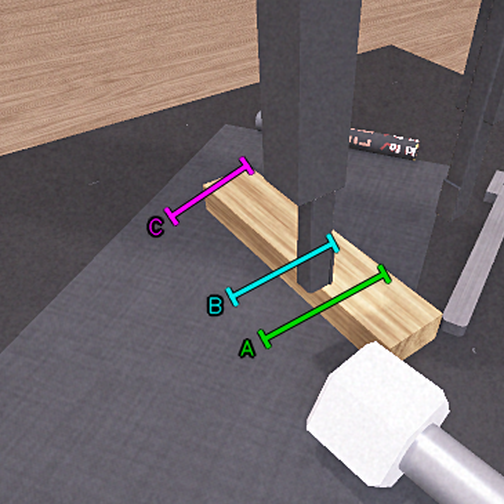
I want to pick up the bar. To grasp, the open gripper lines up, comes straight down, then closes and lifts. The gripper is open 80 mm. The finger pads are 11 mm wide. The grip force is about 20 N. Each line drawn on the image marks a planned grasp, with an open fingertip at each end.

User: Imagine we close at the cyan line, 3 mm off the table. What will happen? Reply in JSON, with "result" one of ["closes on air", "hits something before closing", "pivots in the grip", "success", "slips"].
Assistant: {"result": "success"}
